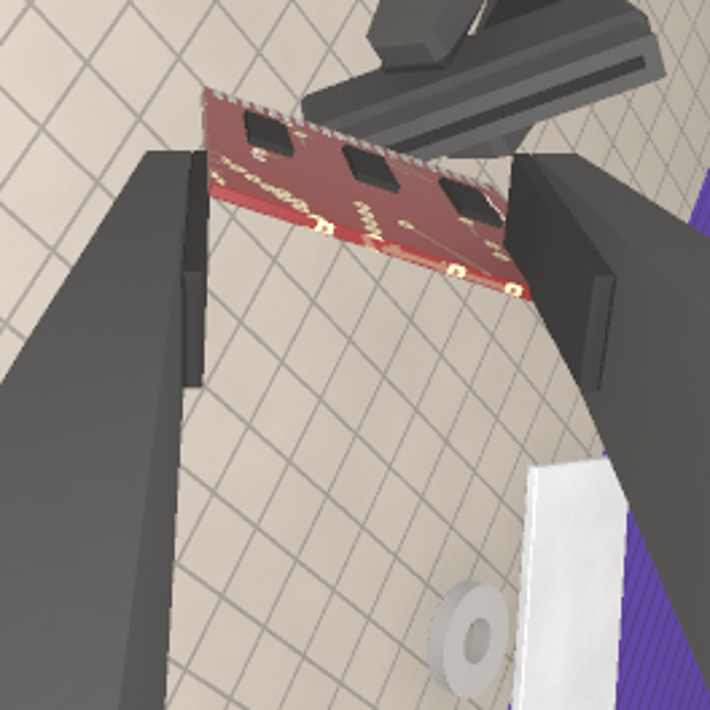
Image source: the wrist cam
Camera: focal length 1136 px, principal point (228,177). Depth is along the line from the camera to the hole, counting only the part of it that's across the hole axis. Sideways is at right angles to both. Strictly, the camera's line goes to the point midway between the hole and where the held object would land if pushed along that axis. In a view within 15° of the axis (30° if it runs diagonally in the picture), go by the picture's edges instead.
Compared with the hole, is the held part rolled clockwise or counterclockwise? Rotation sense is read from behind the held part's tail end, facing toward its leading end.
clockwise
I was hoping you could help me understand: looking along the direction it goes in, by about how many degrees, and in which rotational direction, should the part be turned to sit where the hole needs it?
41° counterclockwise
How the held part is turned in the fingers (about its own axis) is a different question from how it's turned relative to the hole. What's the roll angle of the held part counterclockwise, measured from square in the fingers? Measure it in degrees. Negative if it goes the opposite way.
-19
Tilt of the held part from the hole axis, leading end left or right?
left
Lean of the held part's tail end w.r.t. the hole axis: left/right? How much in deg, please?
4 degrees right
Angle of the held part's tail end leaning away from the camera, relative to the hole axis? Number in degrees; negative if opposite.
-2
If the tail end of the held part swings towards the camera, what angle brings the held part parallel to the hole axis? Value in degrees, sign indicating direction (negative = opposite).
-2
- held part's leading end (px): (348,141)
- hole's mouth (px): (491,115)
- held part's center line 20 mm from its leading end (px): (370,186)
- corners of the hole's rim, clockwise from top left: (340,162), (642,54), (646,67), (345,174)
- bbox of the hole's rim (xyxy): [340, 54, 646, 174]
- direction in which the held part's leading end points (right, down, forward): [-0.04, -0.31, 0.95]
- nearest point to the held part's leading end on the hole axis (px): (493,118)
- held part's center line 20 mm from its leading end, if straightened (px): (364,195)
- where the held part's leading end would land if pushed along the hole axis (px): (347,137)
